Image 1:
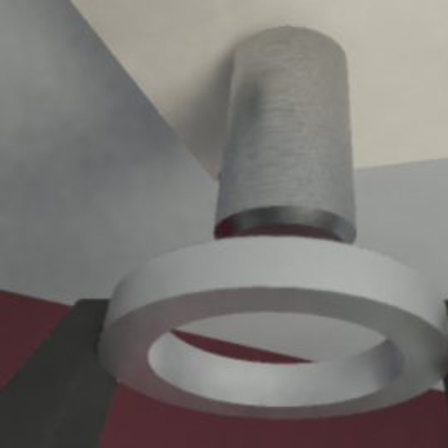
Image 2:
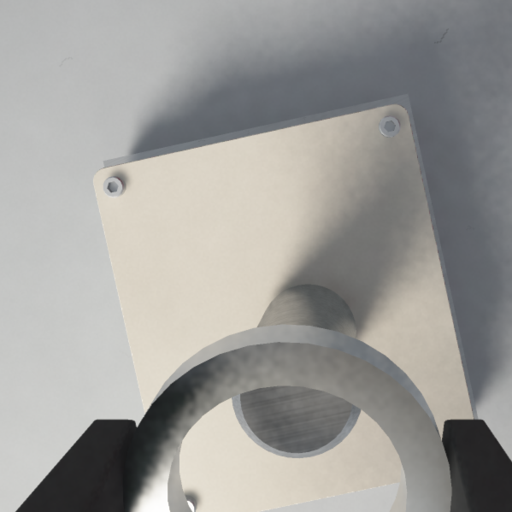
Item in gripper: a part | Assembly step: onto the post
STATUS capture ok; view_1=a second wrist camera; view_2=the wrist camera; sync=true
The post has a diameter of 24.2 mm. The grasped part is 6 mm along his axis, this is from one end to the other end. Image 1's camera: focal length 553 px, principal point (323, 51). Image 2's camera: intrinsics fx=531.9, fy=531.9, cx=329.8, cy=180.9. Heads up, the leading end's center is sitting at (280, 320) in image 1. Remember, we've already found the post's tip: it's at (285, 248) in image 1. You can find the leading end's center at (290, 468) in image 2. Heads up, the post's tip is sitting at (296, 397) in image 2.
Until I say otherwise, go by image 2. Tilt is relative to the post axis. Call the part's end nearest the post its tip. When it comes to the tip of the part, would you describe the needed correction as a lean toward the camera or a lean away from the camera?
Away
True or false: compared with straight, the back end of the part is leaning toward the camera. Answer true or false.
false
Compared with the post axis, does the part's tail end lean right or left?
Right
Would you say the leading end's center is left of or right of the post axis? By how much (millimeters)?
Right, 1 mm
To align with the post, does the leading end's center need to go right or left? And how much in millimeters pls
Left, 1 mm
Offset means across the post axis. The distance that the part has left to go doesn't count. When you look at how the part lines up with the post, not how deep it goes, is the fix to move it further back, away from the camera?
No
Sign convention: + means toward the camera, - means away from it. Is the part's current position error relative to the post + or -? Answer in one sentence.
The error is -.
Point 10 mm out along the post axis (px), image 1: (283, 312)
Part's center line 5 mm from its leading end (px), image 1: (278, 357)
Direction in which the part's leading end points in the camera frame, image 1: [0.00, -0.67, 0.74]
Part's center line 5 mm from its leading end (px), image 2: (287, 491)
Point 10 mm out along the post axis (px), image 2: (291, 423)
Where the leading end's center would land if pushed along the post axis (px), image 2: (296, 429)
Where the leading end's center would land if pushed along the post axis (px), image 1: (283, 234)
